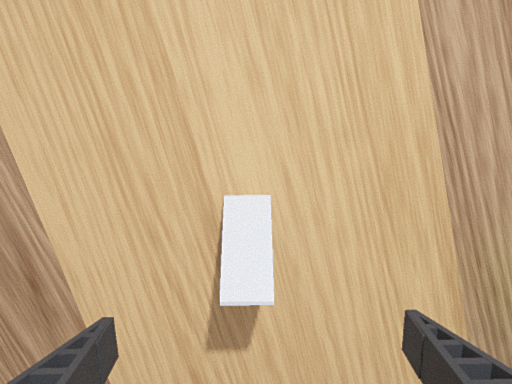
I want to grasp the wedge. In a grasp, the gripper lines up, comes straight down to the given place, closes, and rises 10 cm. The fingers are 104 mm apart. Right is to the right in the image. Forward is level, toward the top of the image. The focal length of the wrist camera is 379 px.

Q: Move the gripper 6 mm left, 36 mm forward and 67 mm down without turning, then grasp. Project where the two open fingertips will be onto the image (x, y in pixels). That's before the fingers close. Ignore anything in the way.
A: (145, 195) and (348, 190)

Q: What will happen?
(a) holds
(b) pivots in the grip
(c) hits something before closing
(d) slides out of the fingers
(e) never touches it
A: e

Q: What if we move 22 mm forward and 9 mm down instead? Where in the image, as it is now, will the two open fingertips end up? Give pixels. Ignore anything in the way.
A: (120, 270) and (399, 264)

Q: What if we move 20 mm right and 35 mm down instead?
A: (187, 289) and (417, 283)

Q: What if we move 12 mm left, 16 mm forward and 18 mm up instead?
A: (51, 327) and (390, 319)

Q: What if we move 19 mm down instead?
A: (132, 309) and (385, 302)

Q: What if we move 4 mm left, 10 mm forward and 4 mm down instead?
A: (108, 306) and (391, 299)

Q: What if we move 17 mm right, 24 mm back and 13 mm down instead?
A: (174, 368) and (427, 362)

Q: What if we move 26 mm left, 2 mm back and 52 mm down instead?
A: (100, 276) and (309, 271)

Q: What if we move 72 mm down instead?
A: (162, 256) and (353, 251)
